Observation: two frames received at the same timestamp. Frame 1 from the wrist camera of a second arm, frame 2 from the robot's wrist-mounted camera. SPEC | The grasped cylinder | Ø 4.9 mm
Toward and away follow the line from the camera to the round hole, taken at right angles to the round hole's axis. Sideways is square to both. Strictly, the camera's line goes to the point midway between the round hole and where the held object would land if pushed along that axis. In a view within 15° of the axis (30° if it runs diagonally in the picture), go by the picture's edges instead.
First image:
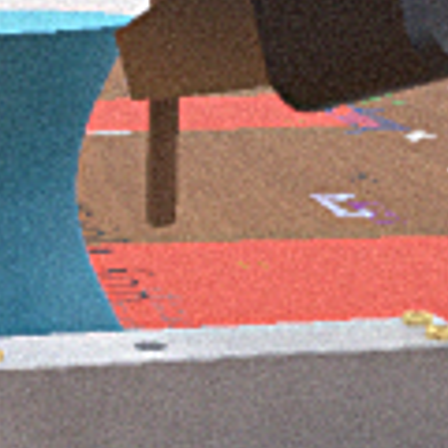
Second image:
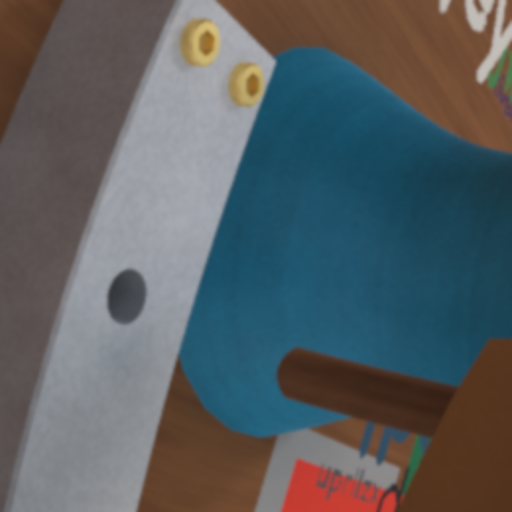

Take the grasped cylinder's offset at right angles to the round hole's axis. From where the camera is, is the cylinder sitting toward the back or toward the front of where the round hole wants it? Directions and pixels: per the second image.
back
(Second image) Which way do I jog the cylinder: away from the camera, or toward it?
toward
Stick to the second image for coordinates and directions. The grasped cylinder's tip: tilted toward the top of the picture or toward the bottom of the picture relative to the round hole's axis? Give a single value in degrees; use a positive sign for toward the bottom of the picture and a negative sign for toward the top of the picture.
0.0
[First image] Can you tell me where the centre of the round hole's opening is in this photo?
[149, 346]
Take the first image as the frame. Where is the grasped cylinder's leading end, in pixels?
[160, 226]
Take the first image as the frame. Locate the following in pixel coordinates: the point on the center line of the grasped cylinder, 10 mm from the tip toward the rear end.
[161, 163]
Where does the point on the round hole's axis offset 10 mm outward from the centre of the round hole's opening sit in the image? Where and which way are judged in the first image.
[151, 285]
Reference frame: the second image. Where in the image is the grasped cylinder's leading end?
[287, 371]
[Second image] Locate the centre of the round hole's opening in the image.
[127, 296]
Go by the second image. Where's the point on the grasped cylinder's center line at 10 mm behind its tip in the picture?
[380, 396]
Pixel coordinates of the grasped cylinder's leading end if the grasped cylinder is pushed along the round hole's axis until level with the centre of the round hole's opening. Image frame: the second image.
[143, 326]
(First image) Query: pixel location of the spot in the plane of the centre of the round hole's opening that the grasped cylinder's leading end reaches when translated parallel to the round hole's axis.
[157, 340]
